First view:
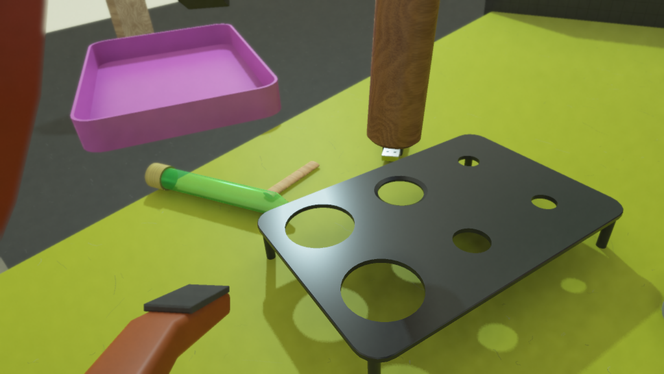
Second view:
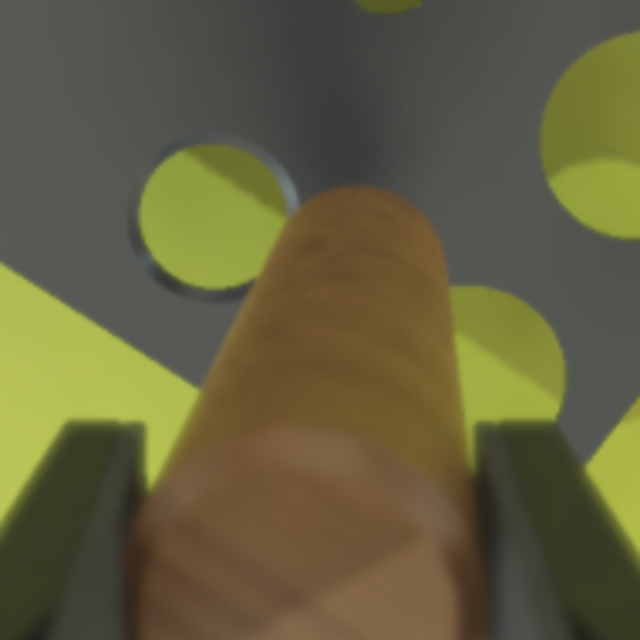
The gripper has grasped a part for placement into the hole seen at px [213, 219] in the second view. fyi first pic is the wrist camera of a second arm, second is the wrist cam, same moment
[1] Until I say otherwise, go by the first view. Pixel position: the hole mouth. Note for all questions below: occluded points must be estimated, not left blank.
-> (400, 190)

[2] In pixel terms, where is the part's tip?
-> (393, 139)

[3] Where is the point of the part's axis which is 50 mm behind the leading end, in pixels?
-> (405, 23)

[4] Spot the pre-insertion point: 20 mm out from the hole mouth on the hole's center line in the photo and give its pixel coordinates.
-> (401, 158)

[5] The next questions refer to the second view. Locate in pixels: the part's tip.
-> (358, 270)

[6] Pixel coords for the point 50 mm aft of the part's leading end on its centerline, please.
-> (343, 358)

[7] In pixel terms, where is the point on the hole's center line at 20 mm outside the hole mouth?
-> (205, 247)

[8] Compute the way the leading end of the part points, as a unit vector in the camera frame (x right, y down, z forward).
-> [0.06, -0.17, 0.98]

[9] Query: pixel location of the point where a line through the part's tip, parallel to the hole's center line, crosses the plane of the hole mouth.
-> (350, 207)

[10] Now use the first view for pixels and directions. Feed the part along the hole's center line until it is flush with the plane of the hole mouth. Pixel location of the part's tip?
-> (391, 214)

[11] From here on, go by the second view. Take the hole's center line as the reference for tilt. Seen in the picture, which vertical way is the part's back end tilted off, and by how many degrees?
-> Up, 3.3°

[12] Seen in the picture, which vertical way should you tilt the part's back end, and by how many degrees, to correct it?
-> Down, 3.3°

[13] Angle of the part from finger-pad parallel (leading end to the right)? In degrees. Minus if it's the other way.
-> +3.6

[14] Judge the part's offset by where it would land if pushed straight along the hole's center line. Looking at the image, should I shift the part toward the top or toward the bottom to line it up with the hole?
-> Shift it toward the bottom of the image.

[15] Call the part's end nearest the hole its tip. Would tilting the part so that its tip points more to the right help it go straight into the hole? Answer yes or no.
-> no

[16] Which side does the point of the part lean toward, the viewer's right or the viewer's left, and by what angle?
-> The viewer's right, 3.6°
